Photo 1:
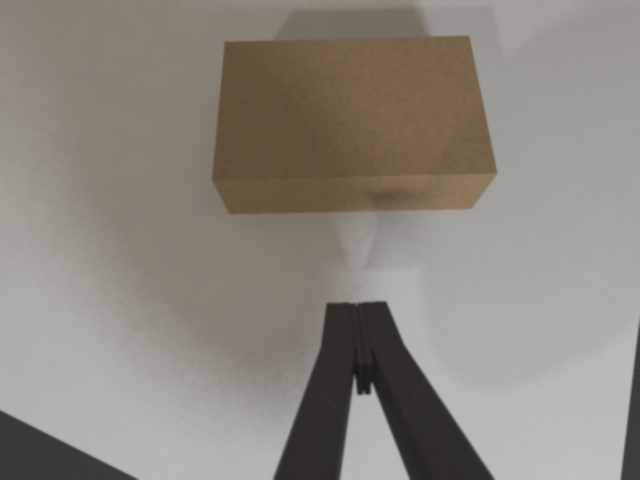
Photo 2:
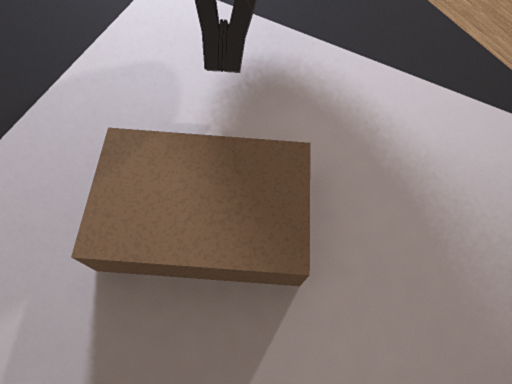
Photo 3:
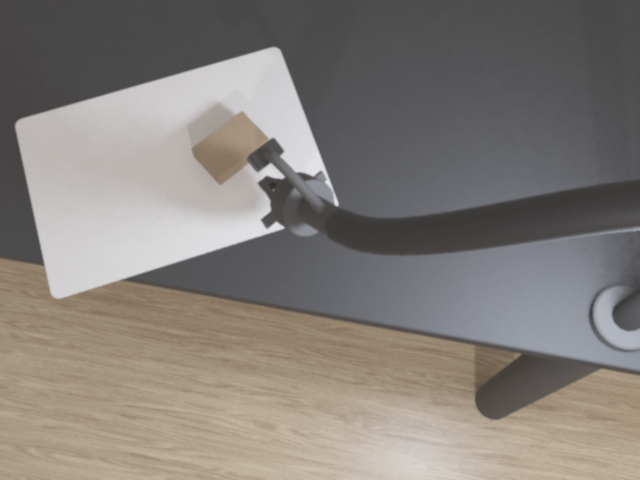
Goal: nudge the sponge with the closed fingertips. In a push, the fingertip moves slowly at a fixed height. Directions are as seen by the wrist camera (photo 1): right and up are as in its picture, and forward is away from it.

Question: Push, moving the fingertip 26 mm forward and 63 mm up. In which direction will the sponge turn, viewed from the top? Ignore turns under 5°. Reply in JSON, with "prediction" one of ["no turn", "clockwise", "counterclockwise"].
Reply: {"prediction": "no turn"}

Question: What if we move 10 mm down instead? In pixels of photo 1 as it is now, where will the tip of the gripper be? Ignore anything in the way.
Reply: (356, 349)

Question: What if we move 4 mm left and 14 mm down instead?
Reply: (344, 362)
